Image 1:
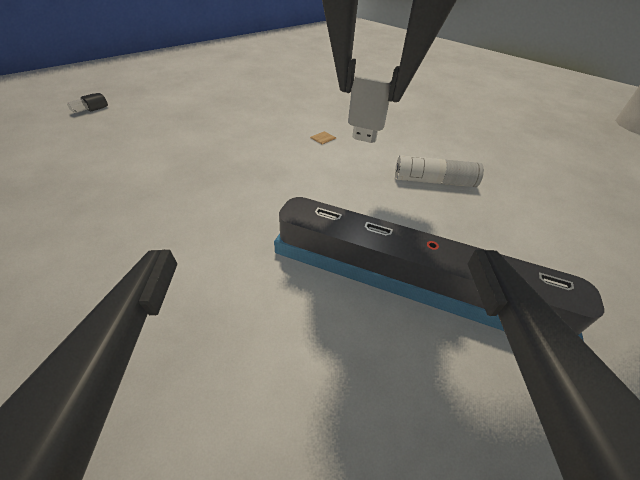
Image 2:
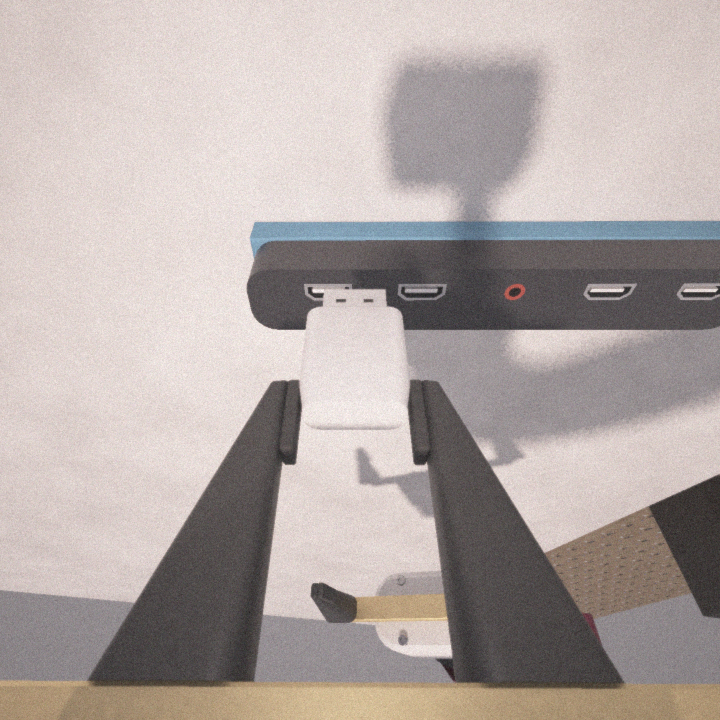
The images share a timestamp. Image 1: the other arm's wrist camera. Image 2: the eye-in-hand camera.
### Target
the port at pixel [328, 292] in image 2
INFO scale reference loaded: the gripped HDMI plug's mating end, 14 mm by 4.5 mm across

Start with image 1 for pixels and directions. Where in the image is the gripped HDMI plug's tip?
[363, 139]

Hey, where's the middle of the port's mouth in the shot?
[327, 214]

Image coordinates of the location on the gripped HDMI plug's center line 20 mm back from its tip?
[369, 105]

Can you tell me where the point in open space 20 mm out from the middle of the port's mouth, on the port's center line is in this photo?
[330, 187]

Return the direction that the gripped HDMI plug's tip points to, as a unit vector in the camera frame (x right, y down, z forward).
[-0.05, 0.71, 0.70]

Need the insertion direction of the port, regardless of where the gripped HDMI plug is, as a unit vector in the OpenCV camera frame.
[-0.05, 0.71, 0.70]

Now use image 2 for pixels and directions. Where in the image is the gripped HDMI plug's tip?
[354, 296]

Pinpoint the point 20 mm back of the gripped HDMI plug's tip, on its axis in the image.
[354, 358]

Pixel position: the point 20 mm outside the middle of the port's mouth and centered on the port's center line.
[325, 331]

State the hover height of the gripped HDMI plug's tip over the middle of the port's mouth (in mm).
38.9

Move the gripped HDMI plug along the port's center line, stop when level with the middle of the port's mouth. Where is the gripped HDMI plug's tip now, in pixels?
[354, 215]

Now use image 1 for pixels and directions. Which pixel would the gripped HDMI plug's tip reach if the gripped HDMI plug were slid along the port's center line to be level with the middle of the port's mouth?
[355, 193]

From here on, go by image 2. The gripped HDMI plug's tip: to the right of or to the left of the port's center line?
right

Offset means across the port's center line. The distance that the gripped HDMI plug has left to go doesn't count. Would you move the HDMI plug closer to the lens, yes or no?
No

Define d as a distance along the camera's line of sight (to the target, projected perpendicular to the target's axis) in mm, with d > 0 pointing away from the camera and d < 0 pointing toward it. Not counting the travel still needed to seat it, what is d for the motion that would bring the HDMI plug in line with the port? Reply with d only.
28.8

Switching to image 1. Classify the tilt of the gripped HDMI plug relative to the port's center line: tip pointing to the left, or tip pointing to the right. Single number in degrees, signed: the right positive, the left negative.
0
